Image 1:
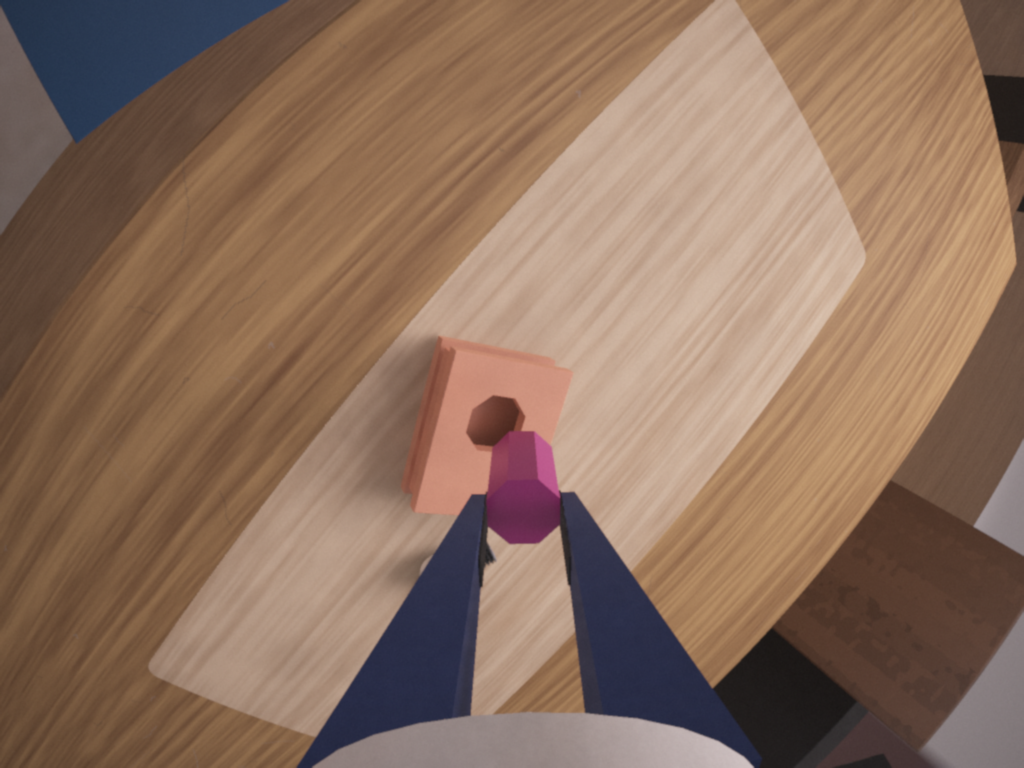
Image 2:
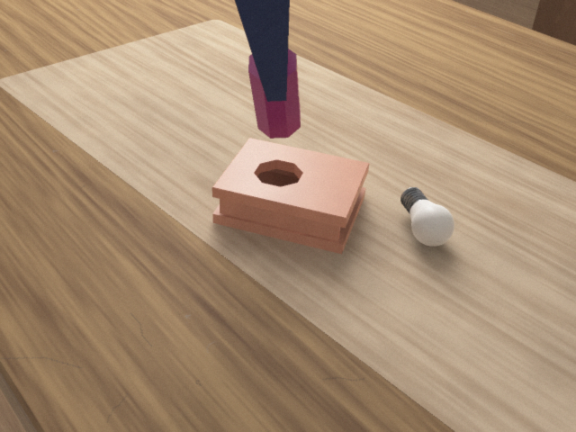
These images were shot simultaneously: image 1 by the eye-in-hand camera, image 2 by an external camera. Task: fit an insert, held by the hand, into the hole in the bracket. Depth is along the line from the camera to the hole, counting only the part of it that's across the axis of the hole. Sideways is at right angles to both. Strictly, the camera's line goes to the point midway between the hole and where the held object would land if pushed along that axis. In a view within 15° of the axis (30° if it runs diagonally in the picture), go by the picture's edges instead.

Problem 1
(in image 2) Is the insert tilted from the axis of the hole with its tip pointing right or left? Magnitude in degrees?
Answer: right, 6°
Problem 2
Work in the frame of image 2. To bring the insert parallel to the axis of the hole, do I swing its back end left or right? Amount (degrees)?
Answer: right, 6°
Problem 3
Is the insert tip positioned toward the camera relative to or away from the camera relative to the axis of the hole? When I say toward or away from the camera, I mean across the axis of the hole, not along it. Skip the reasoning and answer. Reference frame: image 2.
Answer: toward
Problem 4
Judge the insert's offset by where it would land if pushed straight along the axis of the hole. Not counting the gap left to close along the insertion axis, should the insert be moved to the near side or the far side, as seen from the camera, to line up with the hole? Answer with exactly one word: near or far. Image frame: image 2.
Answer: far
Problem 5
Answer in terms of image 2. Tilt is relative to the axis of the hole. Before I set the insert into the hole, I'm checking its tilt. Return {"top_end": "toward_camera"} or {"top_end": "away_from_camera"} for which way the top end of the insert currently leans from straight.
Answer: {"top_end": "toward_camera"}
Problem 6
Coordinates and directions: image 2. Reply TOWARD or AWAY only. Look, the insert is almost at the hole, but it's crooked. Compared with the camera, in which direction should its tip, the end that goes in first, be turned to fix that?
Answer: TOWARD
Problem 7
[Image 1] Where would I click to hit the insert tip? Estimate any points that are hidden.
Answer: [522, 459]
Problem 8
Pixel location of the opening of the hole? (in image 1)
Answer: [496, 424]
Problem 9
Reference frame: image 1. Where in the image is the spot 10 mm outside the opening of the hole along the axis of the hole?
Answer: [504, 433]
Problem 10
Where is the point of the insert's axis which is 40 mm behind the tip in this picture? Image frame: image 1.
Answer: [523, 504]
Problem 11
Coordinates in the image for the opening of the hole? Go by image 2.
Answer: [278, 172]
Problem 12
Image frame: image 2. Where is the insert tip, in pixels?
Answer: [279, 120]
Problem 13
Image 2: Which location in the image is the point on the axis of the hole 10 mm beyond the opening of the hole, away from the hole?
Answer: [279, 158]
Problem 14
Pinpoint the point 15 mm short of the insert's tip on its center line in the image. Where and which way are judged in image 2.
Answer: [277, 103]
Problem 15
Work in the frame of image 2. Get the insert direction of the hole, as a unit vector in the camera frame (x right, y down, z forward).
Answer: [-0.05, 0.80, 0.59]
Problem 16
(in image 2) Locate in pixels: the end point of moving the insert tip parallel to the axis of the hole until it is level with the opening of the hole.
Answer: [276, 176]
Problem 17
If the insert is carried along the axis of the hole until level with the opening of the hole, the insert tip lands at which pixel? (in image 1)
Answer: [488, 423]
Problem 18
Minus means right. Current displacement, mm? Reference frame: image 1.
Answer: 2.2 mm
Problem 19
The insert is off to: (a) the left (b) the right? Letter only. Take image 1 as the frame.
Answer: a
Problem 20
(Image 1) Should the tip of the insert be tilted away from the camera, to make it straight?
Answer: No
